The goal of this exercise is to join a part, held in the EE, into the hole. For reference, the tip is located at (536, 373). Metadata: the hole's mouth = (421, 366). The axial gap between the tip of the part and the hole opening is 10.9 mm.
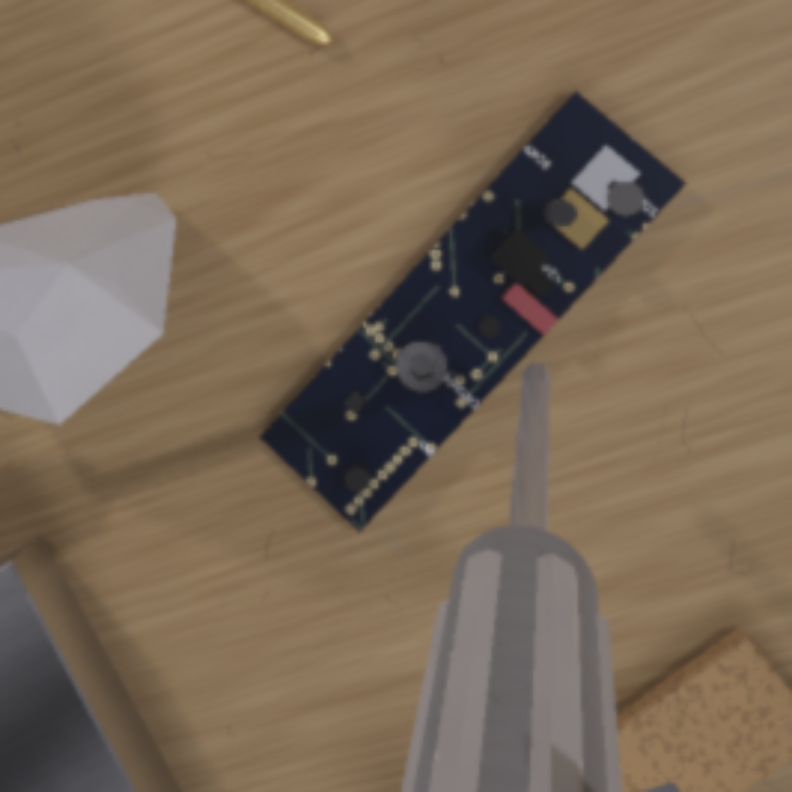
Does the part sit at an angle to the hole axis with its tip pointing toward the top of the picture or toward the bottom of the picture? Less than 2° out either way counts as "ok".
Up

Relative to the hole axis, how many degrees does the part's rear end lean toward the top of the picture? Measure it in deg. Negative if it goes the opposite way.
-9.3

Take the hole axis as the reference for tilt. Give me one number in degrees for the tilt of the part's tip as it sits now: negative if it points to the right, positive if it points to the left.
-6.6°

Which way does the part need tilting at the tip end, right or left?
Left

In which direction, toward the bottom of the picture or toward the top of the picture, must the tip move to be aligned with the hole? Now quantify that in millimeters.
Down, 0.8 mm
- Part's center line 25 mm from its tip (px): (534, 422)
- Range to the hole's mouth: 22.8 cm
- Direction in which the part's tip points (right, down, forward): [0.30, -0.14, 0.95]
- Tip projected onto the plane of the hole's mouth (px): (530, 365)
